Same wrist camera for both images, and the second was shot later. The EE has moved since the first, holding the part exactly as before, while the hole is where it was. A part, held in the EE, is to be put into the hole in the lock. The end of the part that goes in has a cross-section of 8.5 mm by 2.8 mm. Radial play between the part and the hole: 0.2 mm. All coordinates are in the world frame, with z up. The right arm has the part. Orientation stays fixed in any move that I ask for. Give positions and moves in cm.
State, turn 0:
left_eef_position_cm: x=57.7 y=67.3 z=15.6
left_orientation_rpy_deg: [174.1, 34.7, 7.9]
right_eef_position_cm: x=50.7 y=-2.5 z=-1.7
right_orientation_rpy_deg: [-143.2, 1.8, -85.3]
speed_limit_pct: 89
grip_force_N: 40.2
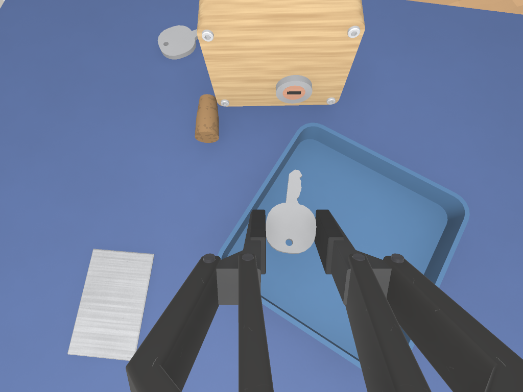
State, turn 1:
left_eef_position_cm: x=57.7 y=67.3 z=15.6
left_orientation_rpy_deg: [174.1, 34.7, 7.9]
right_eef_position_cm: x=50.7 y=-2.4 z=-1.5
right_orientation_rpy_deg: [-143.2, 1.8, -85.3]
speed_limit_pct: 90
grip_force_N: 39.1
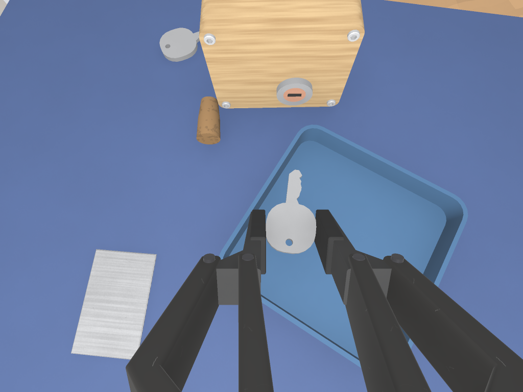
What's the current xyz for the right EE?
x=50.7 y=-2.4 z=-1.5
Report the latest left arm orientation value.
[174.1, 34.7, 7.9]
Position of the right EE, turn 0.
x=50.7 y=-2.5 z=-1.7
